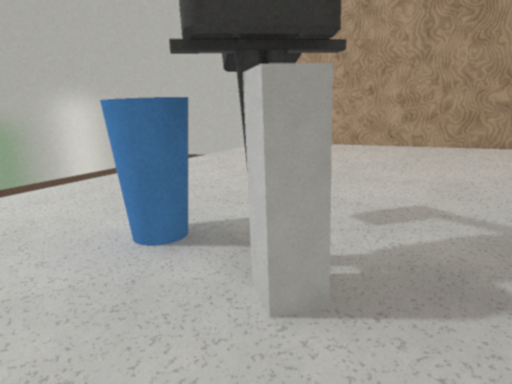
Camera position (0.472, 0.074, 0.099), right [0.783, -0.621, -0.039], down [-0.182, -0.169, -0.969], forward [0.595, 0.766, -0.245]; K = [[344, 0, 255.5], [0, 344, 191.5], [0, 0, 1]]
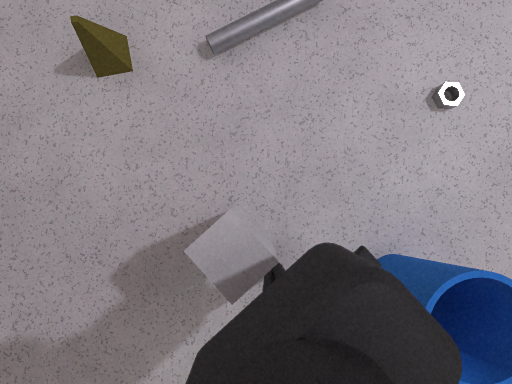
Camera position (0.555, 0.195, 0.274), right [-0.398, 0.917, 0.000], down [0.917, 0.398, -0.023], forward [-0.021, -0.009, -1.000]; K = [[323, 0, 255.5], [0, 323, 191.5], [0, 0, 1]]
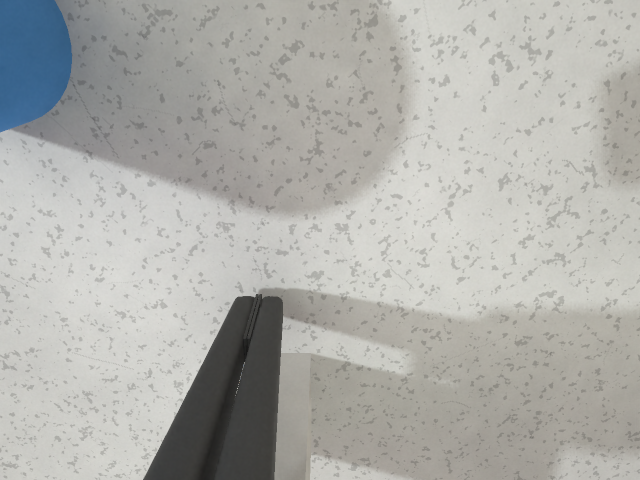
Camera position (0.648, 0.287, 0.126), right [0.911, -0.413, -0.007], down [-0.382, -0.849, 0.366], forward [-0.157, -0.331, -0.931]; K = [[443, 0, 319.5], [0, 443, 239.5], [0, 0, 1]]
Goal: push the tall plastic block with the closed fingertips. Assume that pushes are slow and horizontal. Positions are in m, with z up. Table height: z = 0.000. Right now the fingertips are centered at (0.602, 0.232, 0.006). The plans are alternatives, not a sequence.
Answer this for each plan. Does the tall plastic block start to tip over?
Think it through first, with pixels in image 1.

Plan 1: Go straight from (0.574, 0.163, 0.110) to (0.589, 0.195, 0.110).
Center of mass: (286, 190)
Path: (322, 72) to (289, 79)
The push is 0.110 m up, and the edge of the base is 0.018 m past the center of mass.
Tipping takes table friction over about 0.2, and most tables have more.
Answer: Yes.

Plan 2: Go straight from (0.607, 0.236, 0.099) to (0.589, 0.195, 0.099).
Center of mass: (286, 190)
Path: (266, 105) to (291, 104)
The push is 0.099 m up, and the edge of the base is 0.018 m past the center of mass.
Tipping takes table friction over about 0.2, and most tables have more.
Answer: Yes.
